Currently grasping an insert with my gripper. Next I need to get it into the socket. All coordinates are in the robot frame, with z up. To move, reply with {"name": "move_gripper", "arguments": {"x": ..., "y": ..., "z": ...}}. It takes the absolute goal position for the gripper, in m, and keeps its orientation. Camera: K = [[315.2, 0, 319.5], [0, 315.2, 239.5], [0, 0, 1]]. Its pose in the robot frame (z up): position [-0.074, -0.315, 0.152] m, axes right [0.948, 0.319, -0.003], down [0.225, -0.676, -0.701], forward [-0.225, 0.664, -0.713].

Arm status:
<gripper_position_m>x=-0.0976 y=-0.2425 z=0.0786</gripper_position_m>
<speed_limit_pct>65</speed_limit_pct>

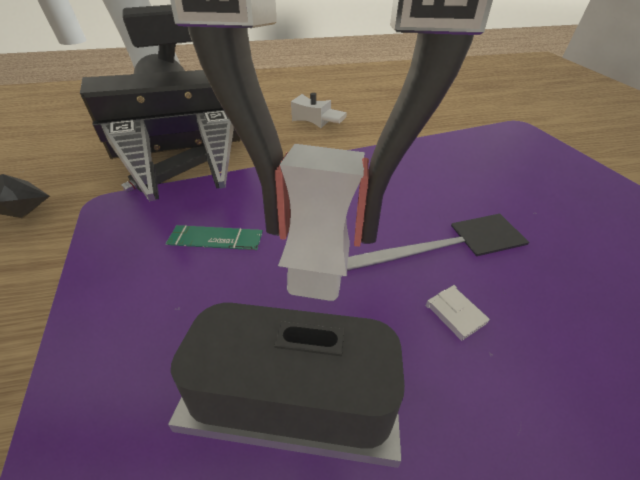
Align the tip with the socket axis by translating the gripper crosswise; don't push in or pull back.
{"name": "move_gripper", "arguments": {"x": -0.0966, "y": -0.2479, "z": 0.0795}}
